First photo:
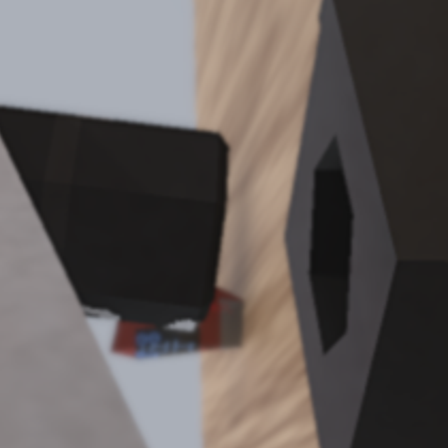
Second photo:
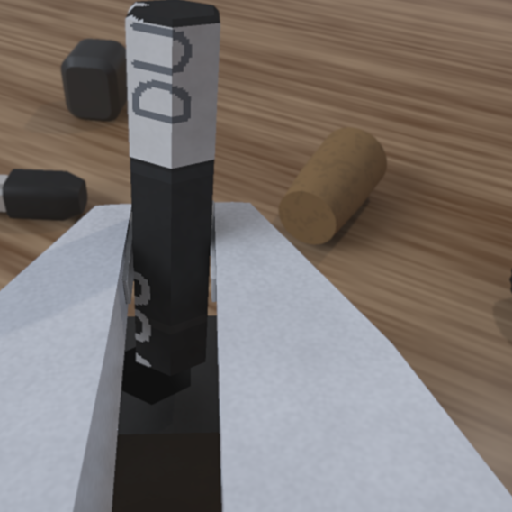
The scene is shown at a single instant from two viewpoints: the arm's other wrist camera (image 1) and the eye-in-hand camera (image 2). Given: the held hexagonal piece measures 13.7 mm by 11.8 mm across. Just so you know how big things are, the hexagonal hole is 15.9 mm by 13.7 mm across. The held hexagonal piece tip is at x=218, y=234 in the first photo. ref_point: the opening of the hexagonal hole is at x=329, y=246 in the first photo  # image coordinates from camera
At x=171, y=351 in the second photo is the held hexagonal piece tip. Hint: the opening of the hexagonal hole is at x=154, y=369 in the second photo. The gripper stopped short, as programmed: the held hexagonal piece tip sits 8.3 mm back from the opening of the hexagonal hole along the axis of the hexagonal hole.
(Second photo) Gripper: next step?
Tilt the held hexagonal piece's tail end 3 degrees left and 7 degrees closer to the camera, pivoting on its leading end. Move the held hexagonal piece 3.4 mm left and 3.1 mm farther from the camera. Then guide it straight in.
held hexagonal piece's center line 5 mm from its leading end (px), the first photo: x=142, y=224
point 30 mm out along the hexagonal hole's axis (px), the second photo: x=143, y=247
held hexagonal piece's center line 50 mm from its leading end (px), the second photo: x=173, y=74
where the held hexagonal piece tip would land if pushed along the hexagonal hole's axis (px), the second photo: x=173, y=381
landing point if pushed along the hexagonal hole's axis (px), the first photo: x=343, y=236
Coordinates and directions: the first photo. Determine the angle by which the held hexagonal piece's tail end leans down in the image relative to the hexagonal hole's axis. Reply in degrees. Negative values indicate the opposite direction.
-6
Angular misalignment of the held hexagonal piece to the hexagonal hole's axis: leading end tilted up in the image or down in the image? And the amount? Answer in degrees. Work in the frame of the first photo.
down, 6 degrees
